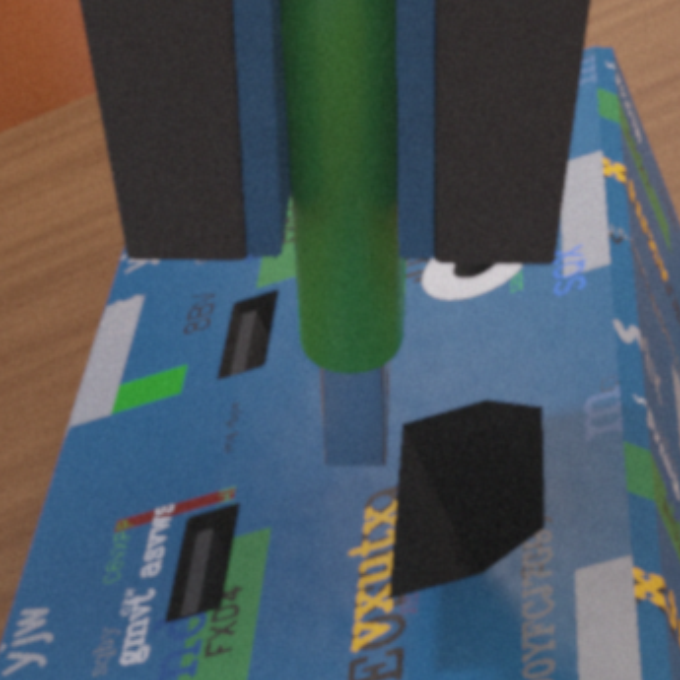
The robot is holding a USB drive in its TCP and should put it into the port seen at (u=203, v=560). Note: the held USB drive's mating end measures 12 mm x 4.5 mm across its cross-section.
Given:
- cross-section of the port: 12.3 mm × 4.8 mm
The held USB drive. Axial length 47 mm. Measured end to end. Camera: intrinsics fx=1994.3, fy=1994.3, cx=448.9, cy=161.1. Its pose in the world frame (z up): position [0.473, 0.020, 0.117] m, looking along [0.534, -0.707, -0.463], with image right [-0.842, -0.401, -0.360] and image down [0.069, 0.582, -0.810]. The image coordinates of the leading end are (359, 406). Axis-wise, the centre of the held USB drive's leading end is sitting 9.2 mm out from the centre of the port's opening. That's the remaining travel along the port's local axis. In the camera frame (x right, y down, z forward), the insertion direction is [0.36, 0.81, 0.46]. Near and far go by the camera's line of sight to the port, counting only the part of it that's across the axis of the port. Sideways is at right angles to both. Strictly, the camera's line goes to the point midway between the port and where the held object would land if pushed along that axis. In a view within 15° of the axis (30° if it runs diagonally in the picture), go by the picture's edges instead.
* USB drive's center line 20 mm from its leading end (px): (352, 206)
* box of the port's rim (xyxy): [163, 501, 240, 624]
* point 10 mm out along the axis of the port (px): (148, 466)
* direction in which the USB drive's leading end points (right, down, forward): [-0.01, 0.76, 0.65]
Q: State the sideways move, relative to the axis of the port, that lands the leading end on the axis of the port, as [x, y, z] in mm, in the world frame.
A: [15.1, 7.5, 0.0]
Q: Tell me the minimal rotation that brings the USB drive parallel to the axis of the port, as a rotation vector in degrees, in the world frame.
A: [1, 24, 0]
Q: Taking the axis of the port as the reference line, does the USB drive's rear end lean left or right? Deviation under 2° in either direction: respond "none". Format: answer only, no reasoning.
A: right
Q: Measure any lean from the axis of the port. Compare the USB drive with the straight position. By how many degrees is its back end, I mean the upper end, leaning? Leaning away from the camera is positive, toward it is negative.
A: -18°
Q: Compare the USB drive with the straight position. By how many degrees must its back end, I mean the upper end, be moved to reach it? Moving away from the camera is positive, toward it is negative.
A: +18°
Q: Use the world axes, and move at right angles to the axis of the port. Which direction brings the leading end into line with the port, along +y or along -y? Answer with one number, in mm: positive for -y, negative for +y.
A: -7
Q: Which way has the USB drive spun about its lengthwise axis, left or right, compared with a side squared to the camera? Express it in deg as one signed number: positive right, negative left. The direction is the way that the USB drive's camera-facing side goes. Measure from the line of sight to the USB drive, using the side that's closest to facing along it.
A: -4
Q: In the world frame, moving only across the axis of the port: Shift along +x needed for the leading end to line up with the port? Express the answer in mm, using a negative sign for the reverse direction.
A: 15
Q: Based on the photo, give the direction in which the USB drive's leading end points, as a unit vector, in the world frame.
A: [0.41, -0.01, -0.91]
